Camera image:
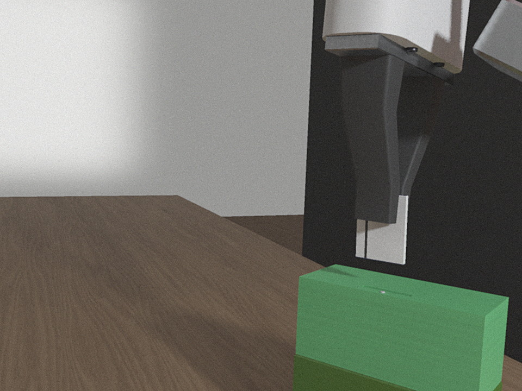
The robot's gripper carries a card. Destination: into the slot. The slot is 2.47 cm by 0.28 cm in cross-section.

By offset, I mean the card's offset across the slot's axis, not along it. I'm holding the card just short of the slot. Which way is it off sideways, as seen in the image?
Left.
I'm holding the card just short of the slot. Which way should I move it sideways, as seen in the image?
Right.
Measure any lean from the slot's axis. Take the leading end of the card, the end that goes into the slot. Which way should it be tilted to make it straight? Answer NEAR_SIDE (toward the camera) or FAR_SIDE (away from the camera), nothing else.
NEAR_SIDE
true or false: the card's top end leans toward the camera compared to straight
true
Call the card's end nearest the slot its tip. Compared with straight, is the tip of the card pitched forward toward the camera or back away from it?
The tip is pitched back away from the camera.
